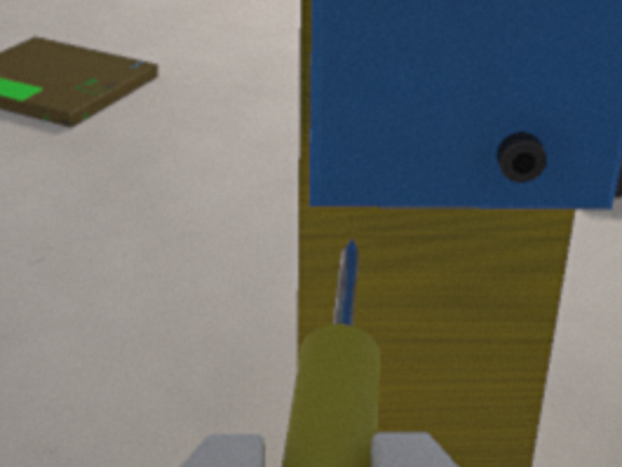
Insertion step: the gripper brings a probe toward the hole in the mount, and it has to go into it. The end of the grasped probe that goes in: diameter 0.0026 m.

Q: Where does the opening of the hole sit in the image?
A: (524, 163)

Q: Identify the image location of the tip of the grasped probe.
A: (352, 240)

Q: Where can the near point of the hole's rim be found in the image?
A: (522, 152)

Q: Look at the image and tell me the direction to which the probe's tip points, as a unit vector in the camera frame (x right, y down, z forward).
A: [0.03, -0.48, 0.88]

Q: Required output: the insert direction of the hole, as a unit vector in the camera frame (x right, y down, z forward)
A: [-0.06, -0.48, 0.87]

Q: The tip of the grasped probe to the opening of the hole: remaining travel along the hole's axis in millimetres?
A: 9 mm

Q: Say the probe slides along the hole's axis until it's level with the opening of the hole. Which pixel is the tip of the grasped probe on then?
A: (350, 208)

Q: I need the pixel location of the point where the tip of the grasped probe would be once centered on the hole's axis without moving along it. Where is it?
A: (535, 192)

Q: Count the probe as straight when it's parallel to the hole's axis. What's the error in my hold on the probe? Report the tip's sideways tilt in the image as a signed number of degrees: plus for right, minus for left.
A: 5°

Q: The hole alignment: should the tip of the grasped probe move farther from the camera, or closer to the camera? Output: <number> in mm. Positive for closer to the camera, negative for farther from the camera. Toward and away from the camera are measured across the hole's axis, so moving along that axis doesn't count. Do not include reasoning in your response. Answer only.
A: 1

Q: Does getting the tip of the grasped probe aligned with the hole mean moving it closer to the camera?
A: yes

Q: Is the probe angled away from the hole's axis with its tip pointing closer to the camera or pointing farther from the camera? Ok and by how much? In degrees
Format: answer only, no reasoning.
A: farther, 1 degree

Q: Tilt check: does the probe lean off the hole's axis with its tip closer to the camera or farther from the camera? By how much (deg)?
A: farther, 1 degree

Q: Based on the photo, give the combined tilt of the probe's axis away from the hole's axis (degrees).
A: 5 degrees
